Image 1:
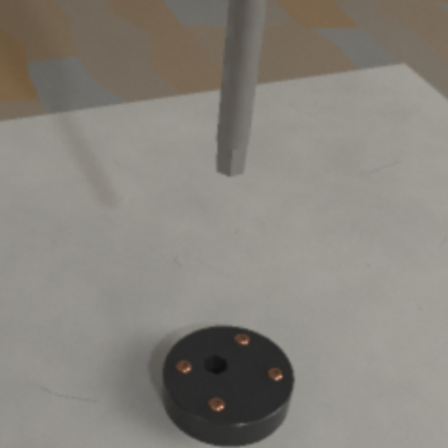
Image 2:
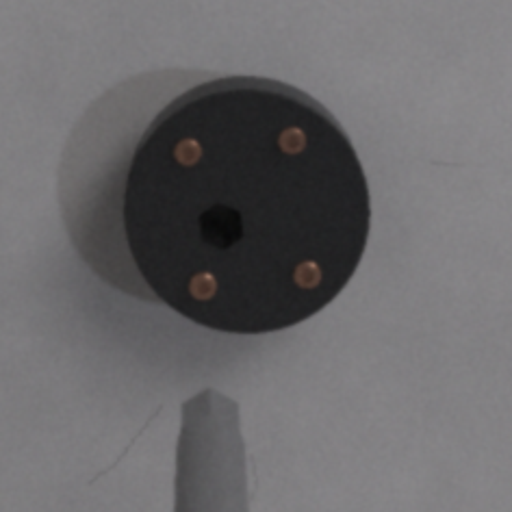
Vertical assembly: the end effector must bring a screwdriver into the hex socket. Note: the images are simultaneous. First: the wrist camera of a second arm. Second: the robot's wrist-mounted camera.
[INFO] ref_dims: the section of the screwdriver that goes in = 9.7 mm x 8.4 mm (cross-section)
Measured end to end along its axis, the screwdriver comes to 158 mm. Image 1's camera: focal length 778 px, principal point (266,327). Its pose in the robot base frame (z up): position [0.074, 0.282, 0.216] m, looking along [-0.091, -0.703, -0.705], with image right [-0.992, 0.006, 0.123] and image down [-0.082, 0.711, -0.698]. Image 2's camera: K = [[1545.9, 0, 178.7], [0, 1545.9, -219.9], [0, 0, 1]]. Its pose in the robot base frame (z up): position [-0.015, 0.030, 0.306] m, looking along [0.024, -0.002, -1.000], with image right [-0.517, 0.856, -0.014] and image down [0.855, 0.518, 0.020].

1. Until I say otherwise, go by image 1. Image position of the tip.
(229,169)

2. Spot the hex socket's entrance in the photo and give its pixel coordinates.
(215,364)

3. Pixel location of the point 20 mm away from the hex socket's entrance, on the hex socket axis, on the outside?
(220,328)

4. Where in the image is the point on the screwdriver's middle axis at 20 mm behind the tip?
(236,110)

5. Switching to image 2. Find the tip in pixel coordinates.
(210,417)

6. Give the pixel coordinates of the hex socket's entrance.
(220,226)

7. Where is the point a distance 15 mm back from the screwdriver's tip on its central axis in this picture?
(210,465)

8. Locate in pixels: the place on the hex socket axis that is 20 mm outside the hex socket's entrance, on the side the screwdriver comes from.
(222,258)

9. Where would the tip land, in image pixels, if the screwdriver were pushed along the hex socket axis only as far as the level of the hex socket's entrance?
(207,233)

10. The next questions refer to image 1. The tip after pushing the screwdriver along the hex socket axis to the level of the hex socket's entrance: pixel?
(209,361)

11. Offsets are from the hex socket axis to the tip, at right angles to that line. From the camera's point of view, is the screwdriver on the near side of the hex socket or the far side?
The far side.

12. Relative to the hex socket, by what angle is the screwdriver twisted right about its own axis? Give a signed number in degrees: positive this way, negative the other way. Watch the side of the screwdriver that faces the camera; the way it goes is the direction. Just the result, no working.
-6

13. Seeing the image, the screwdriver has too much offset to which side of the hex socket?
The left

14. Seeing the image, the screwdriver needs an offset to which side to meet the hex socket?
The right
